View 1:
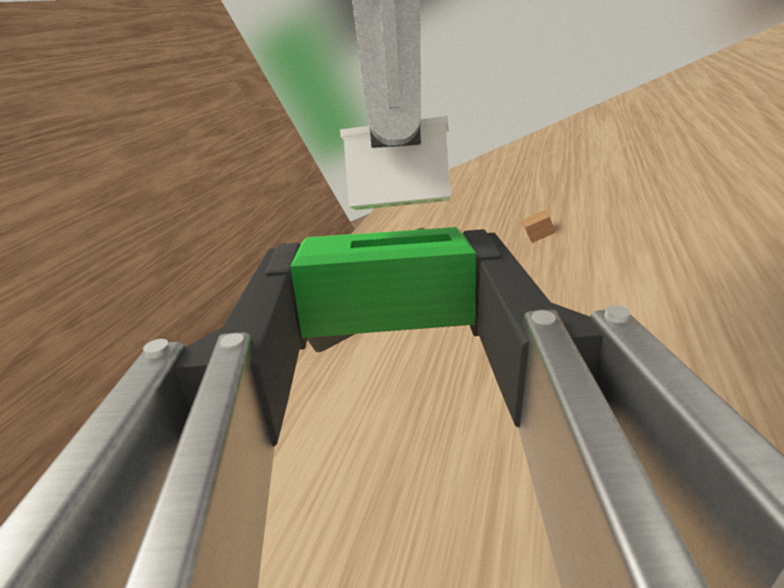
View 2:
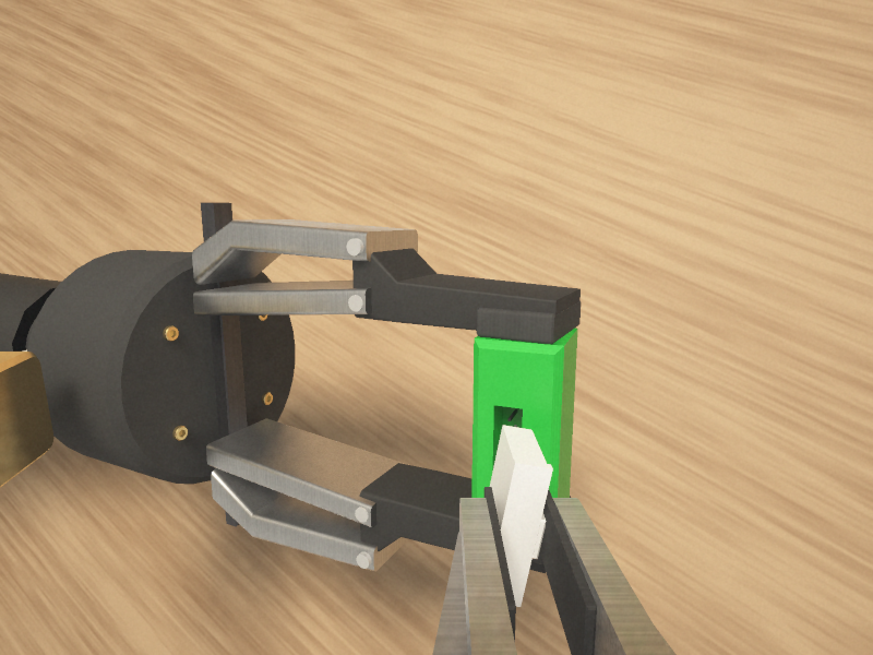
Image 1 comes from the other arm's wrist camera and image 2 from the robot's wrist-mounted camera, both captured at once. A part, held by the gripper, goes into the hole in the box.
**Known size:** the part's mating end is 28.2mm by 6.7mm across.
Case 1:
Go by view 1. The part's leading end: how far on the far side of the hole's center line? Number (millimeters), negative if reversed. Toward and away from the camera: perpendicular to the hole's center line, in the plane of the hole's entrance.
2

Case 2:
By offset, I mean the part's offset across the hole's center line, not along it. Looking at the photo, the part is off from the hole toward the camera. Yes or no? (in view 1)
No

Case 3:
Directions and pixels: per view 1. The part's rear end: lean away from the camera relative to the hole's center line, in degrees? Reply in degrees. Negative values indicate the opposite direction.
22

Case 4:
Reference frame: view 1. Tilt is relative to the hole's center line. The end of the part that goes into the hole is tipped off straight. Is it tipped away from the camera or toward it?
toward

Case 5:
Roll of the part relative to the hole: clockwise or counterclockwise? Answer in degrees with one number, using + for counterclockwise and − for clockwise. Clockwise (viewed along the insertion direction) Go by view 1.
-10

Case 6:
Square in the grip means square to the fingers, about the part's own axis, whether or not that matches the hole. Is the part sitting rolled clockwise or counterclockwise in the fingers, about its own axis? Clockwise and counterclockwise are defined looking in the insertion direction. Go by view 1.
Clockwise
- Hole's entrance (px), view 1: [400, 240]
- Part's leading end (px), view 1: [400, 204]
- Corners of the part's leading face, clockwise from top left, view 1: [348, 207], [450, 197], [451, 200], [354, 210]
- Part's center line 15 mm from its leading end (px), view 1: [396, 150]
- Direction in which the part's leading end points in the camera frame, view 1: [0.07, 1.00, 0.03]
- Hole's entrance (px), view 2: [506, 462]
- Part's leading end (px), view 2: [504, 484]
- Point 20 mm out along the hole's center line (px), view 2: [482, 499]
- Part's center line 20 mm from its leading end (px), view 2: [516, 532]
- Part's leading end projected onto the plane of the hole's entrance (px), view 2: [515, 466]
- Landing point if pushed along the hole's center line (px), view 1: [402, 238]

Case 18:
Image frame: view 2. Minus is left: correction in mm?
-2 mm

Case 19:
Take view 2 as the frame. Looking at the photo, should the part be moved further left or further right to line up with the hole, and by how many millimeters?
Further left, 2 mm
